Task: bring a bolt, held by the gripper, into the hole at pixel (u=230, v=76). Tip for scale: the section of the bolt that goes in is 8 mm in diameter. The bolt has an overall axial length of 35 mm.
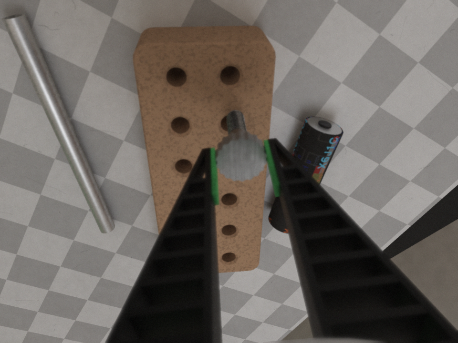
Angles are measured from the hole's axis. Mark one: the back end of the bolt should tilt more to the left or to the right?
right
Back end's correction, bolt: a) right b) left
a
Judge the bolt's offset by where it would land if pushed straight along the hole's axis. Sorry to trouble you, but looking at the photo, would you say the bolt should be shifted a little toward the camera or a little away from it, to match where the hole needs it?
toward
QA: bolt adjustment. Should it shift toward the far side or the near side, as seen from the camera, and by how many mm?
Near side, 17.9 mm
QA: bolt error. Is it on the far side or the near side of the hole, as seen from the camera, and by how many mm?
Far side, 17.9 mm
